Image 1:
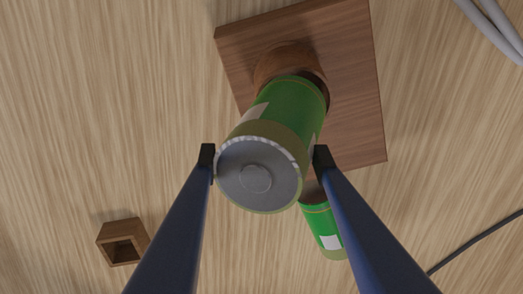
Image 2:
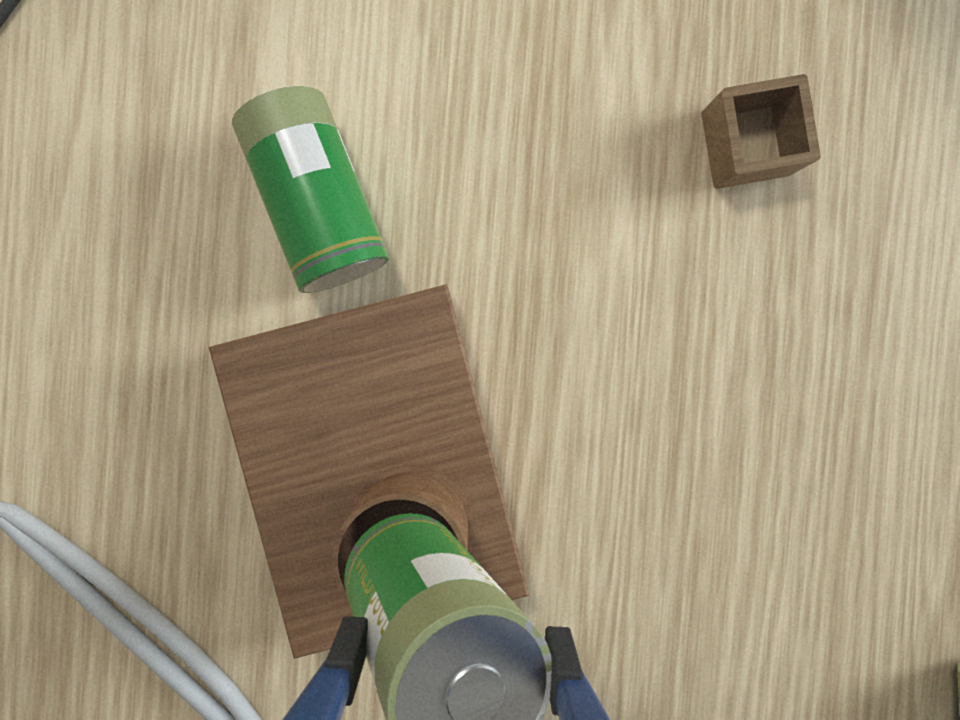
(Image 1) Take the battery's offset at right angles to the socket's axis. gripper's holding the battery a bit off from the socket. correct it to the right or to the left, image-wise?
to the right
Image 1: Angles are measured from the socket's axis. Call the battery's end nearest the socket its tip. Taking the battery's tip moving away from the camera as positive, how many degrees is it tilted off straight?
7°
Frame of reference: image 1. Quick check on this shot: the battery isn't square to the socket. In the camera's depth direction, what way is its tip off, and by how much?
Away from the camera, 7°
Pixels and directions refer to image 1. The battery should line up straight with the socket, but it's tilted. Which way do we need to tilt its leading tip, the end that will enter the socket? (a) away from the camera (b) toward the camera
b
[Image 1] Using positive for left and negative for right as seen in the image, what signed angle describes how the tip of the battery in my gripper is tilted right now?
-17°
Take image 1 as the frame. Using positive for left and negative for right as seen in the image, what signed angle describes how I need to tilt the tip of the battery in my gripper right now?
17°
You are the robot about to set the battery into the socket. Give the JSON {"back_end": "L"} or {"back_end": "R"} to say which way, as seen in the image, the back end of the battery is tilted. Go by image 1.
{"back_end": "L"}
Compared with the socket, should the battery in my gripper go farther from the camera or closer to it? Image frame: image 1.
It should go farther from the camera.
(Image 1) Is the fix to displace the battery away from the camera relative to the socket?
Yes
